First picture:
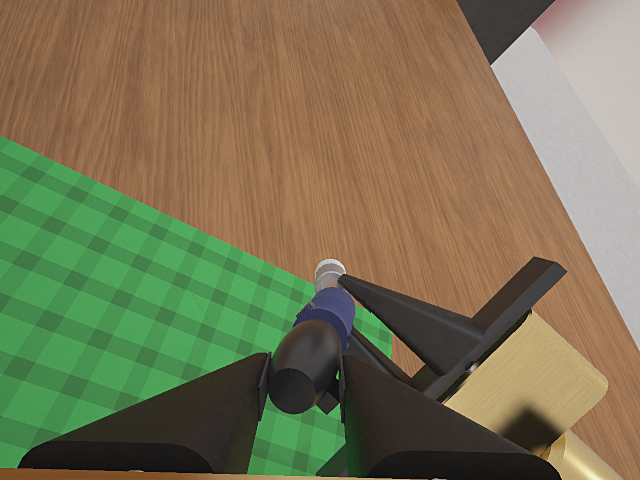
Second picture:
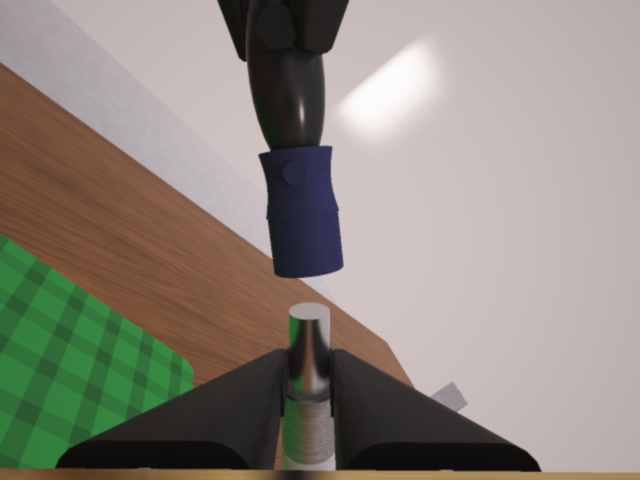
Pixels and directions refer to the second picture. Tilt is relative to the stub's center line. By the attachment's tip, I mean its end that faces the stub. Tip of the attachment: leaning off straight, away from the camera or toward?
Toward
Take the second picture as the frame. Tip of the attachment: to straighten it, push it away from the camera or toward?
Away
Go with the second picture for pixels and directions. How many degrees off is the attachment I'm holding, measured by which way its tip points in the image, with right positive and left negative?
6°
